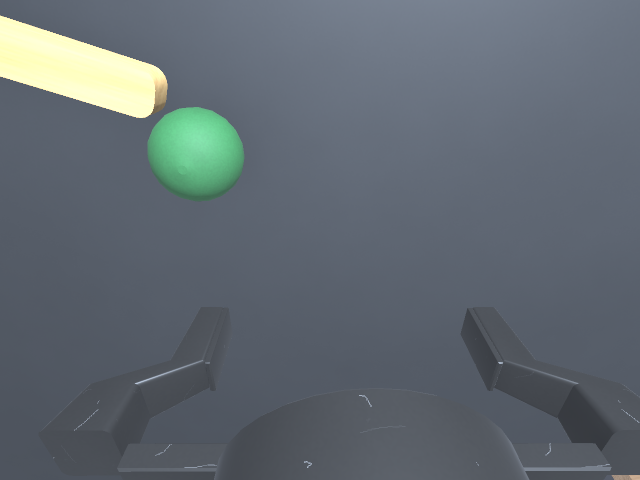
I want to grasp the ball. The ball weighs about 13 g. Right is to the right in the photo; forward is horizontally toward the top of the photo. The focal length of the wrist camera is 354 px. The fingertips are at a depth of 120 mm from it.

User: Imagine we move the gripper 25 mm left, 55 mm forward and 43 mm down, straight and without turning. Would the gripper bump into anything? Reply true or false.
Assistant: true
